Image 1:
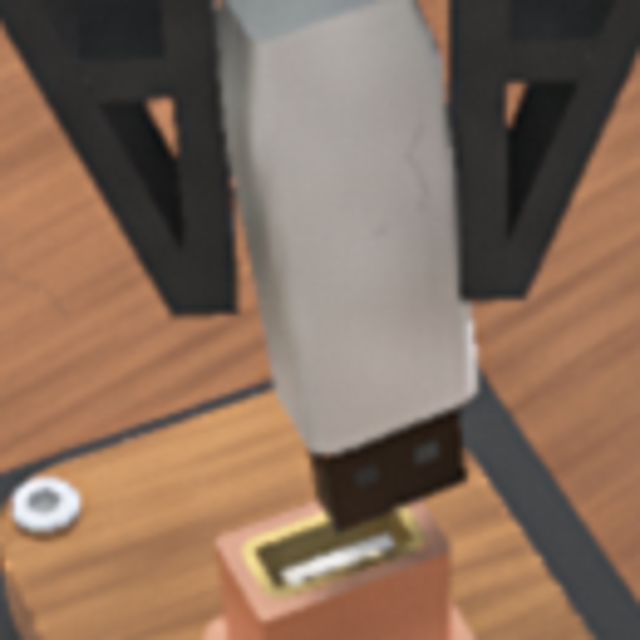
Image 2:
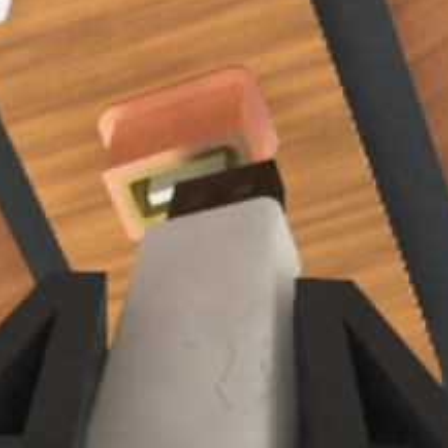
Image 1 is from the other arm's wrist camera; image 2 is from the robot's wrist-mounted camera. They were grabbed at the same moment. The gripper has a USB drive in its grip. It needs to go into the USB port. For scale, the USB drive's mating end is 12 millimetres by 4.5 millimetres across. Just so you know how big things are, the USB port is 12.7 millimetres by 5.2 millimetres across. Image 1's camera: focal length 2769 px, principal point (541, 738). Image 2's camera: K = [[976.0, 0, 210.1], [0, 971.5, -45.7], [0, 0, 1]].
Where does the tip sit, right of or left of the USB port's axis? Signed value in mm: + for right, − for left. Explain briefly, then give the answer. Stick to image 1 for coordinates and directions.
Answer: Tip at (392, 492), USB port at (333, 544)
Gap along the axis ≈ 3.6 mm
Pushed straight in, it lands at (393, 520)
Its miss has a component of 60.8 px right
Scale that way ≈ 11.97 px/mm
Offset = 60.8 / 11.97 = 5.1 mm
Final answer: +5.1

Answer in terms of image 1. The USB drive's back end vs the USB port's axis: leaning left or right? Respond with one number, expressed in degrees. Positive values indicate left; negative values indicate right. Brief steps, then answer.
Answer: Tip at (392, 492)
30 mm back along its center line: (351, 225)
If it were straight, that would be at (384, 222)
The difference has a component of 33.3 px left
At about 13.49 px/mm, that's 33.3 / 13.49 = 2.5 mm
Its back end leans asin(2.5 / 30) = 5° that way, so its tip points right
Final answer: +5

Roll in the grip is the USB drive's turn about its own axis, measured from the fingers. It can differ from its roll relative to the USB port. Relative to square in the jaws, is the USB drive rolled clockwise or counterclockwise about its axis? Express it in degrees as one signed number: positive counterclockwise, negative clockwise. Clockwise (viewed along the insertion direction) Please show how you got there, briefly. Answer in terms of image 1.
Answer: Across its tip, its midline runs from (326, 518) to (458, 466)
Square in the fingers, that would run from (320, 500) to (464, 483)
So it's rolled about 20° counterclockwise
Final answer: +20

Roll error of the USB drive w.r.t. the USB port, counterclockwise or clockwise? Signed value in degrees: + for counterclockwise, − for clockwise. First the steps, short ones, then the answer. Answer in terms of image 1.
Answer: Across its tip, its midline runs from (326, 518) to (458, 466)
Matched to the USB port, that would run from (327, 519) to (457, 464)
So it's rolled about 1° clockwise
Final answer: -1

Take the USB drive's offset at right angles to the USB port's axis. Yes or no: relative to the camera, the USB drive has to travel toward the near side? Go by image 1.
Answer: Yes

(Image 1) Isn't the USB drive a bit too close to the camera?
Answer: No
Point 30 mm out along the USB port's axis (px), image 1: (318, 283)
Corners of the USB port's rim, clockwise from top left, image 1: (251, 548), (389, 498), (415, 540), (276, 592)
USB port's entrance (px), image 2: (185, 185)
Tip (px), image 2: (229, 186)
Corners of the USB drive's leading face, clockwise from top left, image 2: (173, 181), (274, 156), (286, 190), (186, 215)
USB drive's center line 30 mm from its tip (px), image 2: (203, 368)
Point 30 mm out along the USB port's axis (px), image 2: (173, 360)
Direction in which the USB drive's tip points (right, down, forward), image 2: [0.09, -0.29, 0.95]
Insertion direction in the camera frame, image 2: [0.01, -0.29, 0.96]
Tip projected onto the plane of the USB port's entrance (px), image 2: (229, 170)
